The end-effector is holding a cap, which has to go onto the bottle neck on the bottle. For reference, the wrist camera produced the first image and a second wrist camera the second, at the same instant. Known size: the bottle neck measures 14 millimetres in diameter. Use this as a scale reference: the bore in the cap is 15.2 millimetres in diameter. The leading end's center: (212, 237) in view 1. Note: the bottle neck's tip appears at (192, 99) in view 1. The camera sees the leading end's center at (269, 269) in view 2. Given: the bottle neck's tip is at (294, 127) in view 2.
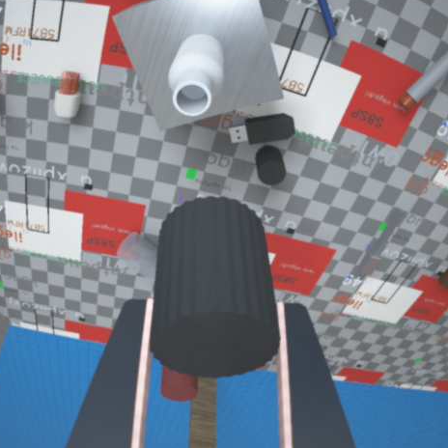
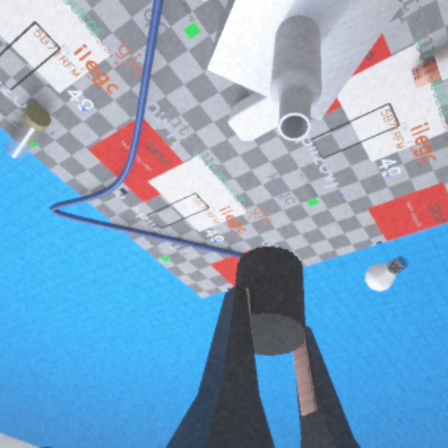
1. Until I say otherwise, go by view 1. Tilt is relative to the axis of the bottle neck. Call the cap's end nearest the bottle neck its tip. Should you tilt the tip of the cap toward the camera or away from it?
away
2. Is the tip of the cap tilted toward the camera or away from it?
toward
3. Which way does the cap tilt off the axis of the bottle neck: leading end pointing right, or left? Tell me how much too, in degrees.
left, 3°
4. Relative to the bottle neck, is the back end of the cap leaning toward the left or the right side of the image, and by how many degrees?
Toward the right side, 3 degrees
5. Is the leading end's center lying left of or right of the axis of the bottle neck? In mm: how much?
right, 8.7 mm
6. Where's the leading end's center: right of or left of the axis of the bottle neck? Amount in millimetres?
right, 8.7 mm
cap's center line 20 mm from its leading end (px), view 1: (214, 323)
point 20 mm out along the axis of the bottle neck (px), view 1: (188, 118)
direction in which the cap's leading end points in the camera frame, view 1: [-0.03, -0.80, 0.60]
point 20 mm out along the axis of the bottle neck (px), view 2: (293, 157)
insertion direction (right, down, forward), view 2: [0.11, -0.80, 0.59]
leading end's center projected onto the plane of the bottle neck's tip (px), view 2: (280, 114)
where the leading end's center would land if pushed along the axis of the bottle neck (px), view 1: (216, 99)
